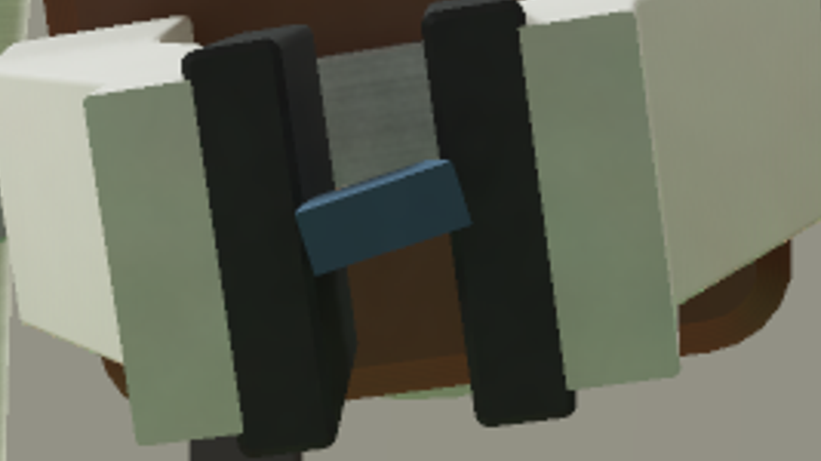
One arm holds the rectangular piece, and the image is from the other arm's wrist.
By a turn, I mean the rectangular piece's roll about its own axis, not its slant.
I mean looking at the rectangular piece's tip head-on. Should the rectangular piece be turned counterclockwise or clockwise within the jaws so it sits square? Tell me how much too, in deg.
10° clockwise
